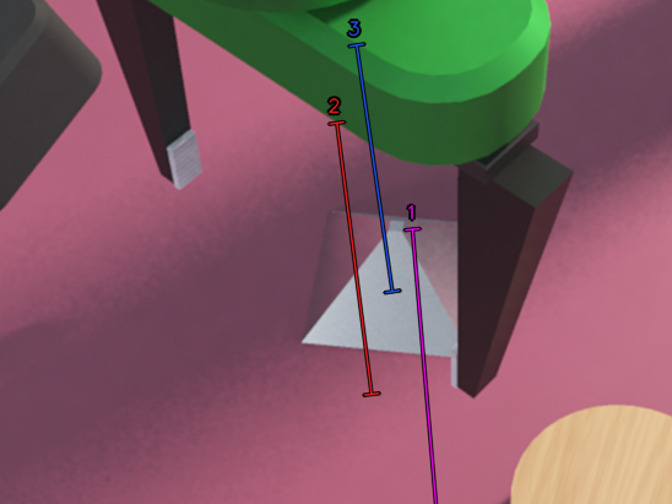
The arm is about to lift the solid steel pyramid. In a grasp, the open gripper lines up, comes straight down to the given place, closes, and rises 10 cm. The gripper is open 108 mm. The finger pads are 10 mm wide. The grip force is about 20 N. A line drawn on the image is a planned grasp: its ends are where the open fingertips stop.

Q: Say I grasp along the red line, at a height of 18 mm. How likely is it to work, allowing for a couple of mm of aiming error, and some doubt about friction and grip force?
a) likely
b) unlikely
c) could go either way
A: b
